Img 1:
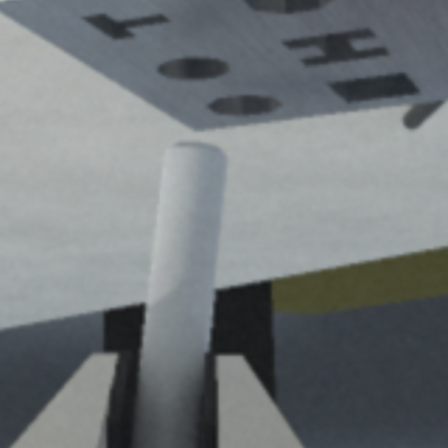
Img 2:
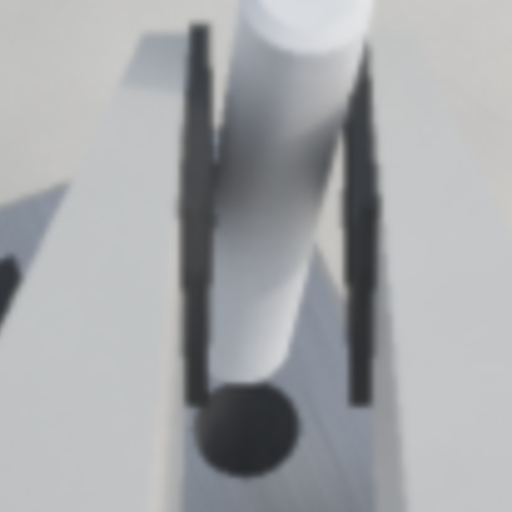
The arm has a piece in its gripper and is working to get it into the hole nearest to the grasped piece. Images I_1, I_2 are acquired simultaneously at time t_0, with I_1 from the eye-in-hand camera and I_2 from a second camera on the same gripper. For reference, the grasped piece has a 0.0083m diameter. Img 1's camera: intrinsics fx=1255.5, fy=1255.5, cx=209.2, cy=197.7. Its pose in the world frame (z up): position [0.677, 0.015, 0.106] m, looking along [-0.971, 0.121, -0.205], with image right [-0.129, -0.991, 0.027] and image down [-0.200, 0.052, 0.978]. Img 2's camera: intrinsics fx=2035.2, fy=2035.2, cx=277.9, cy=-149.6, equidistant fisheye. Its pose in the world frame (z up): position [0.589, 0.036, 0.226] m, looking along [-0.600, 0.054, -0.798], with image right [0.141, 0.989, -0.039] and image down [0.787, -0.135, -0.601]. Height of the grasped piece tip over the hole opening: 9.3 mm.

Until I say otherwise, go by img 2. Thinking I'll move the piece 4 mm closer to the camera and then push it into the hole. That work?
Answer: Not yet. Tilt the piece's tail end 7.5 deg left, pivoting on its tip. Then make that move, and slide it straight in.
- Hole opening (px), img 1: (194, 69)
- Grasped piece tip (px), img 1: (197, 147)
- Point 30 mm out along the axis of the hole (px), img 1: (200, 303)
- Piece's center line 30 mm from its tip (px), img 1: (171, 380)
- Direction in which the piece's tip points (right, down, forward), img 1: [0.11, -0.97, 0.20]
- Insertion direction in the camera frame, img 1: [-0.03, -0.98, 0.21]
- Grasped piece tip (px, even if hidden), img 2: (238, 343)
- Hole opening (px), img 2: (246, 428)
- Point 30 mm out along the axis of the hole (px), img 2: (225, 286)
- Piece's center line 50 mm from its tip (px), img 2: (299, 33)
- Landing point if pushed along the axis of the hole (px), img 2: (244, 384)
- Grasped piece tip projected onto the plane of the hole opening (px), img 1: (195, 78)
